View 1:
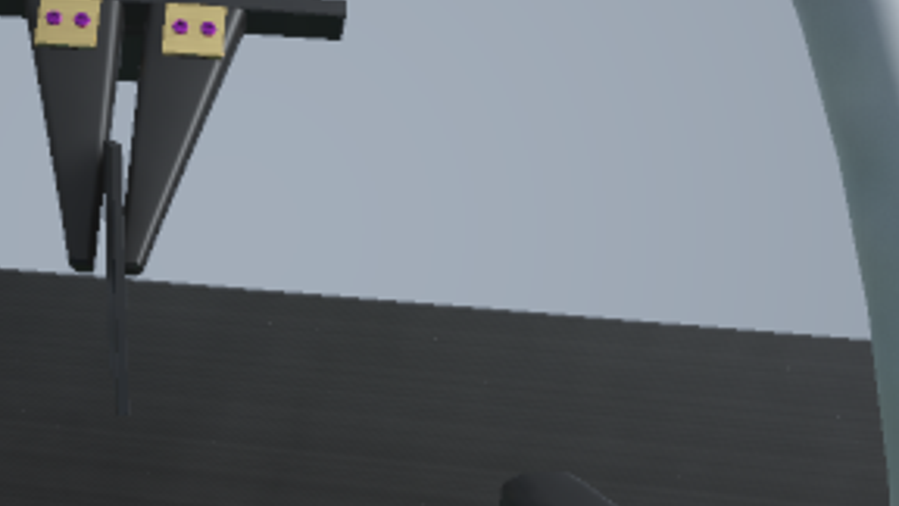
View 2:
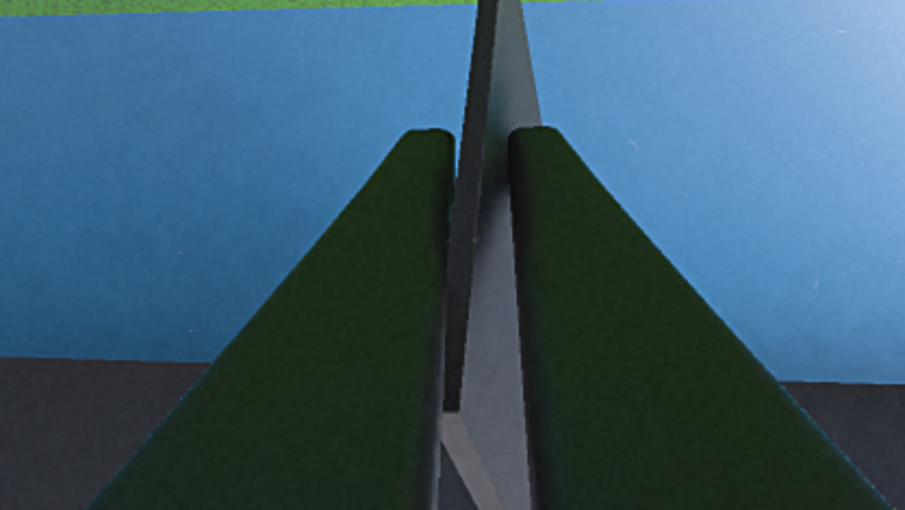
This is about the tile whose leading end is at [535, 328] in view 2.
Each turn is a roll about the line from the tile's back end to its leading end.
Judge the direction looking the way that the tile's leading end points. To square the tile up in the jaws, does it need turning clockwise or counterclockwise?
counterclockwise
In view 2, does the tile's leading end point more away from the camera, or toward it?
away
